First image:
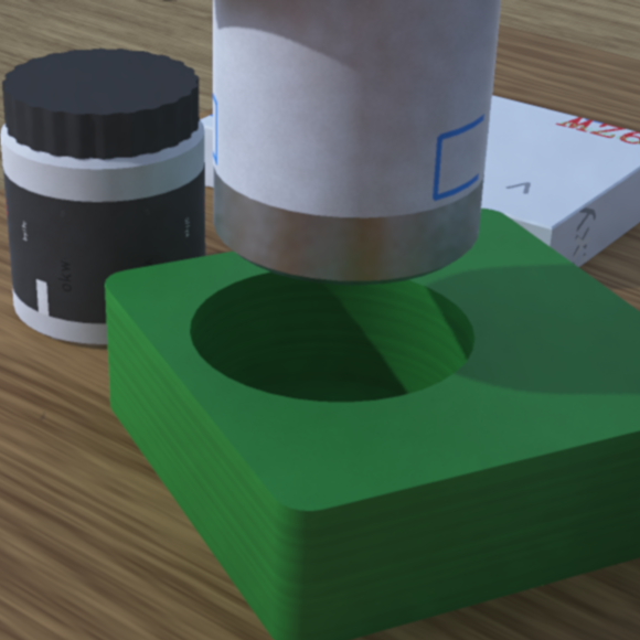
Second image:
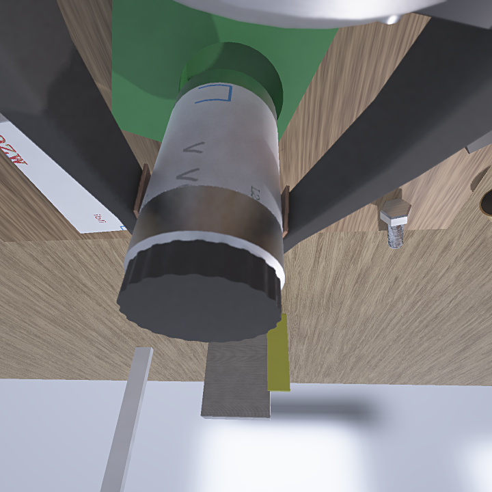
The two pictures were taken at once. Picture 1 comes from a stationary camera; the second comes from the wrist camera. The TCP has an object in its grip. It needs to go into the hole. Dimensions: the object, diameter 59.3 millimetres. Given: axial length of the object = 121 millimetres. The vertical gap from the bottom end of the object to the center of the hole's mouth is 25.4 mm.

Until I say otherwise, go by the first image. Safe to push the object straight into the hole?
Yes. It's lined up and straight, so slide it straight in.

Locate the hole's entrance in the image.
[332, 329]

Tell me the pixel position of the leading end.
[345, 229]

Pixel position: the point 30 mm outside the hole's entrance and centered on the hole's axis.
[336, 210]

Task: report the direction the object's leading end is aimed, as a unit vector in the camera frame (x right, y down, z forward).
[-0.02, 0.85, 0.53]

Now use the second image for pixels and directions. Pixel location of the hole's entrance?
[231, 100]

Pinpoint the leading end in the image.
[225, 120]

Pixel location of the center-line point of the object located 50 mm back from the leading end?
[218, 178]

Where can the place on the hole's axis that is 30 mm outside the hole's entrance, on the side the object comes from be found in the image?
[227, 127]

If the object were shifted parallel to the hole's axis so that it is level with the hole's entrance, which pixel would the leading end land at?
[228, 98]

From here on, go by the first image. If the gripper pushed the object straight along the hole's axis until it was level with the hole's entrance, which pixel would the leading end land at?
[341, 329]
